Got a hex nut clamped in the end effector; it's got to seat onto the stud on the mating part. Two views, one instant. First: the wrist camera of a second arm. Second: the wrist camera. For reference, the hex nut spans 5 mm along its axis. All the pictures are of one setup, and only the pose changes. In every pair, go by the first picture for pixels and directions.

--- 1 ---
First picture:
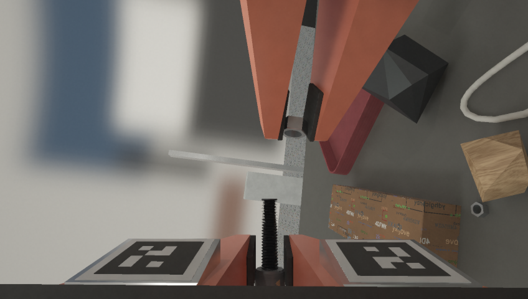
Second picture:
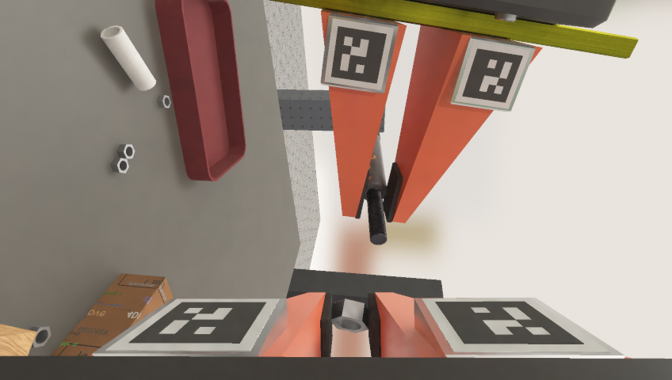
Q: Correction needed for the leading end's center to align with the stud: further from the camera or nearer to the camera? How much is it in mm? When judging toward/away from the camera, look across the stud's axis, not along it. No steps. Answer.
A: Nearer, 2.5 mm
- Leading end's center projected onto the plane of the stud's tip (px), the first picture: [294, 198]
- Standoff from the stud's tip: 24.7 mm

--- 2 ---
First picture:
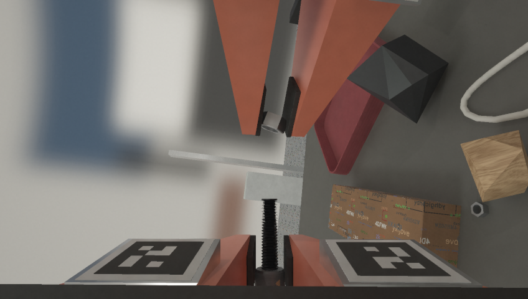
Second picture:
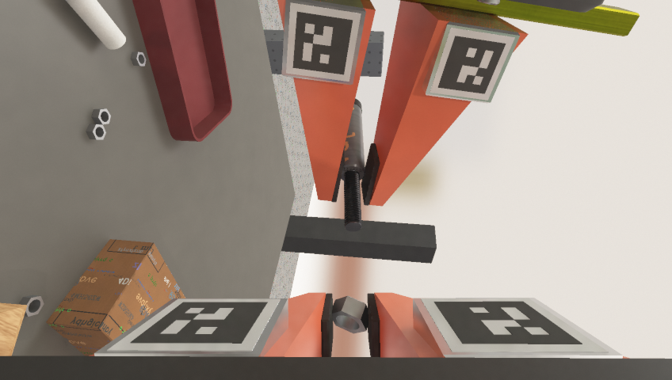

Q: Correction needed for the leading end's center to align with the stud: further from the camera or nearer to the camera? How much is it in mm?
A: Nearer, 1.2 mm
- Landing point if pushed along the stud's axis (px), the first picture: [270, 198]
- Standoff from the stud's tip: 26.4 mm

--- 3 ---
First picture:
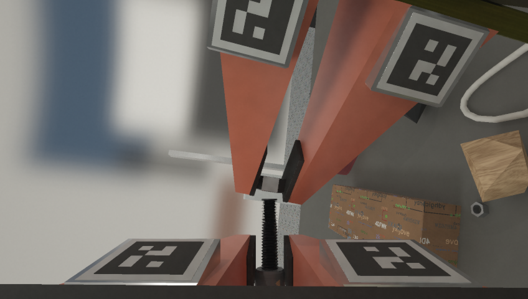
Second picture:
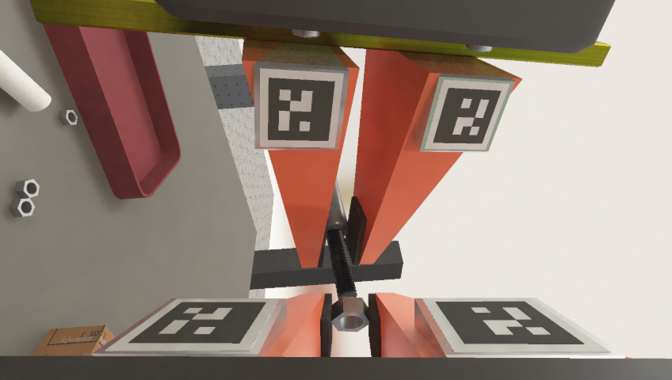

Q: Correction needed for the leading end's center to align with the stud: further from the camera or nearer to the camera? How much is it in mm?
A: Nearer, 0.1 mm
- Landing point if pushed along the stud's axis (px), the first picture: [269, 198]
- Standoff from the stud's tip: 2.8 mm

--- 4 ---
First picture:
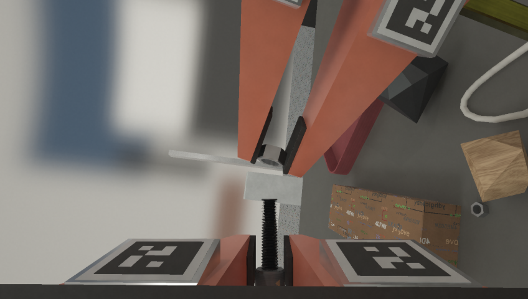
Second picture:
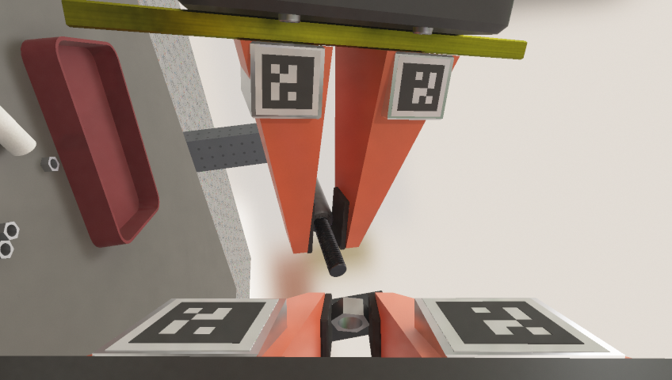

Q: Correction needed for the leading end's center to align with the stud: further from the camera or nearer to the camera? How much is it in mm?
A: 0.0 mm
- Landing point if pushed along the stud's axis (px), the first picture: [270, 198]
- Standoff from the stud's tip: 13.3 mm

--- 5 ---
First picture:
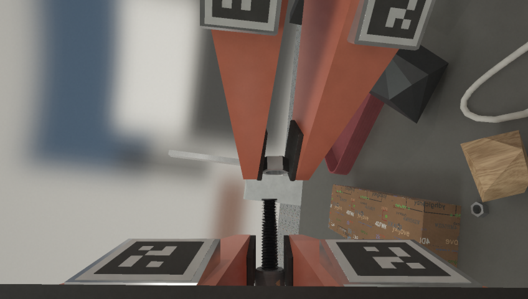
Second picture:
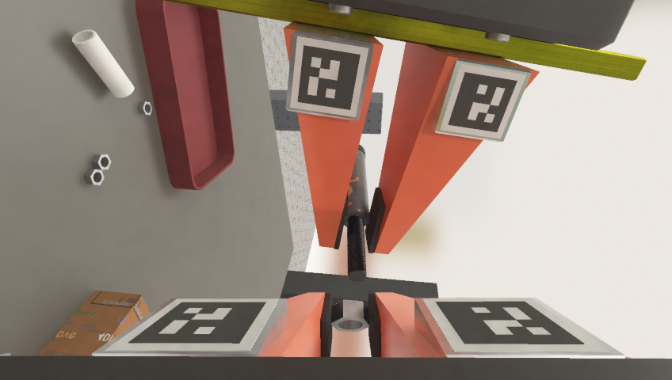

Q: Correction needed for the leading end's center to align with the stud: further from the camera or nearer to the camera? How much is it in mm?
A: Nearer, 1.5 mm
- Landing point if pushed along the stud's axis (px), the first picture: [275, 198]
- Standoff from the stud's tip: 9.6 mm

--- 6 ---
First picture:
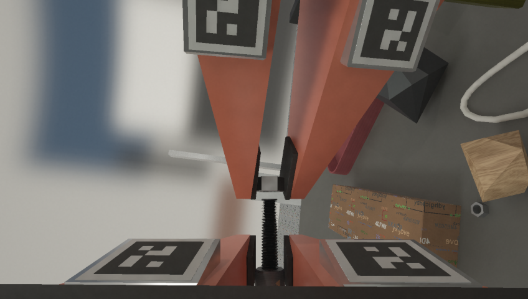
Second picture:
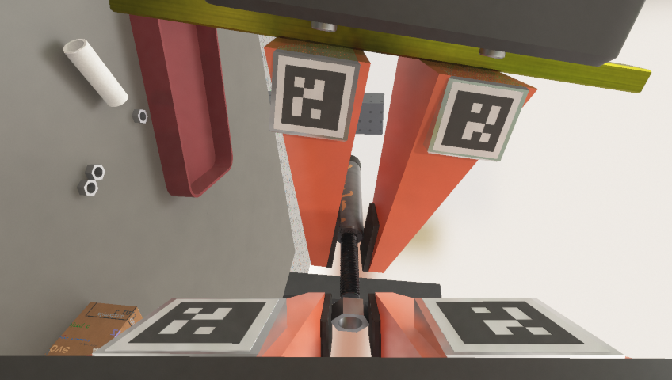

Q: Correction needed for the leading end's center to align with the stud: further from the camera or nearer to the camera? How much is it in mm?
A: 0.0 mm
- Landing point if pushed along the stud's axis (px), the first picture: [269, 198]
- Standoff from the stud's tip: 2.5 mm
